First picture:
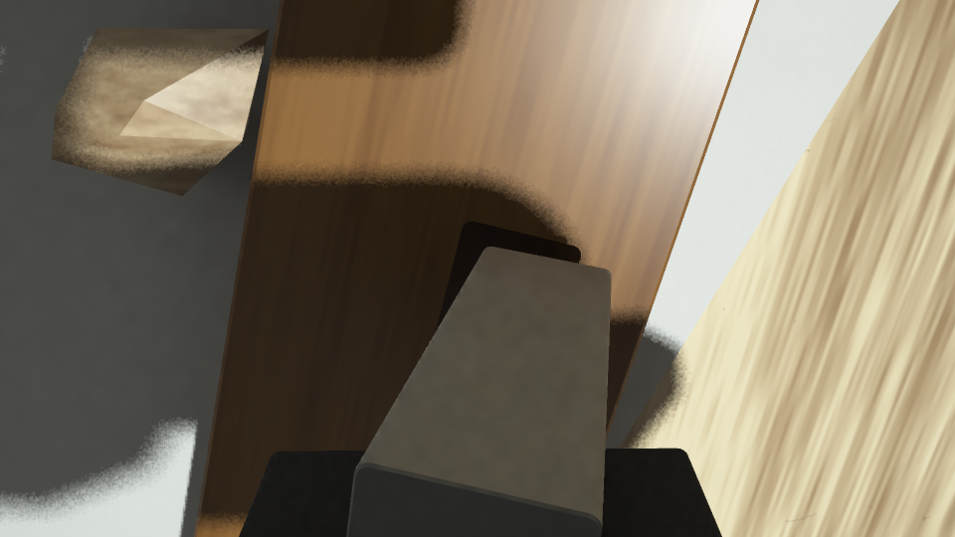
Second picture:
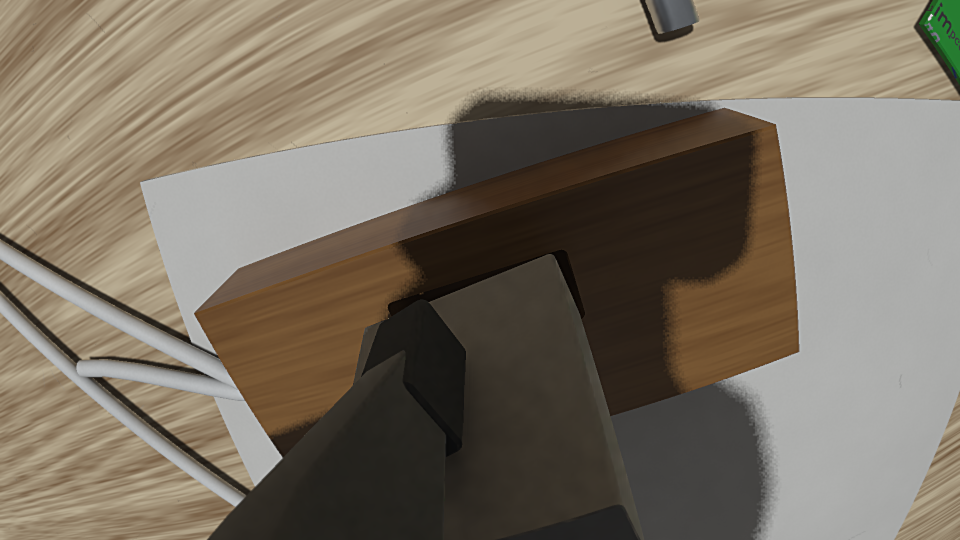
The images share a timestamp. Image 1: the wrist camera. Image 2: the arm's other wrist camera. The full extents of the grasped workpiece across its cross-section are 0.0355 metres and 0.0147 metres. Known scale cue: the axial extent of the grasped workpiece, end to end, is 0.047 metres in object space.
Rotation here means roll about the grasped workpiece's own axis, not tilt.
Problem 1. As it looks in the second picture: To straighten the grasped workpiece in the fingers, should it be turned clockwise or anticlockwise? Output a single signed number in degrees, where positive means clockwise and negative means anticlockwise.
-9
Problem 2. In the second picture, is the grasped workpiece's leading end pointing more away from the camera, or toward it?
Away
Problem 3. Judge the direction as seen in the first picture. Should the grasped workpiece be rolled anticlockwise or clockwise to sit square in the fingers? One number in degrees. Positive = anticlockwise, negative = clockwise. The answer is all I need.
9
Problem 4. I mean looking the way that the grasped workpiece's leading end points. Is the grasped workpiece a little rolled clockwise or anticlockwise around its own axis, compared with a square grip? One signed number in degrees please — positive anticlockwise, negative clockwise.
-9
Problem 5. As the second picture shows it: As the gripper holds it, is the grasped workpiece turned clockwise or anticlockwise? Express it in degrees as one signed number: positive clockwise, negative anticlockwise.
9
